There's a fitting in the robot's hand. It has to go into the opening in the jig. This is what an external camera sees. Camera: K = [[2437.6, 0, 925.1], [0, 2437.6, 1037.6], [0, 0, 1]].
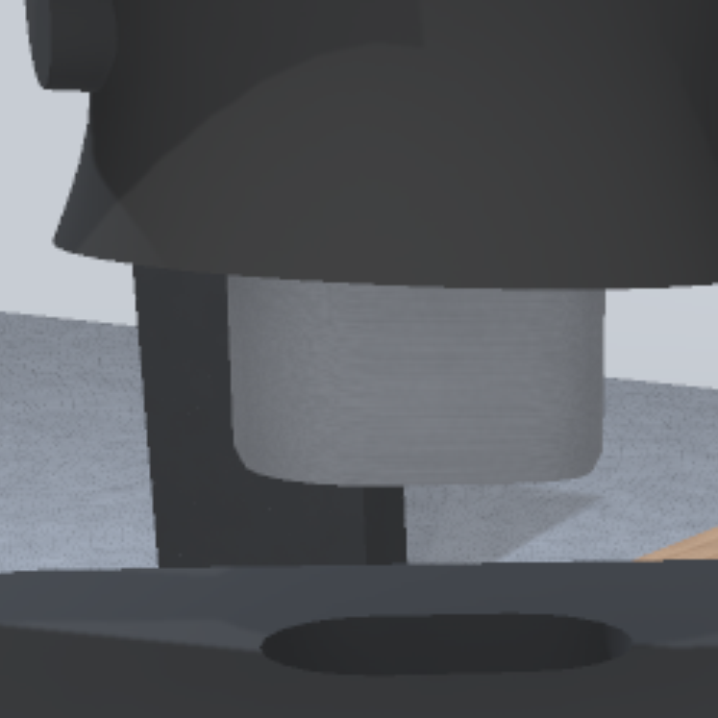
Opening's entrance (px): (449, 642)
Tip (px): (422, 465)
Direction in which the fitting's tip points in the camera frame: [-0.06, 0.92, 0.38]
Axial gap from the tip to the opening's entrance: 1.53 cm
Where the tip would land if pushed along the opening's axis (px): (429, 639)

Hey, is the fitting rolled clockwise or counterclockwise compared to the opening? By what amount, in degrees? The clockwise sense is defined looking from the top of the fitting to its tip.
12.2° counterclockwise

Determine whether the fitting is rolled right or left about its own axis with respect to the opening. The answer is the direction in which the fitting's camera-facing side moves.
Right

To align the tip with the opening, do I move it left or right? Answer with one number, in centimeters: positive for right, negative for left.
0.17

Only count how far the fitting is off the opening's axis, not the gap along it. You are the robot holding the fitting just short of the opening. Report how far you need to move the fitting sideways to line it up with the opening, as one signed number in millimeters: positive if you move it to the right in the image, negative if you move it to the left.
+1.7 mm

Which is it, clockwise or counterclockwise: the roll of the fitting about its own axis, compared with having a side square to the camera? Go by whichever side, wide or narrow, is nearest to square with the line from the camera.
Counterclockwise

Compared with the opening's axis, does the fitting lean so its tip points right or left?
Left

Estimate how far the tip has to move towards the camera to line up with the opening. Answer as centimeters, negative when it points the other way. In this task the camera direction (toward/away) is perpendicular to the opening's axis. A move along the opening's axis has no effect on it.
0.11
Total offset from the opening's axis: 0.21 cm
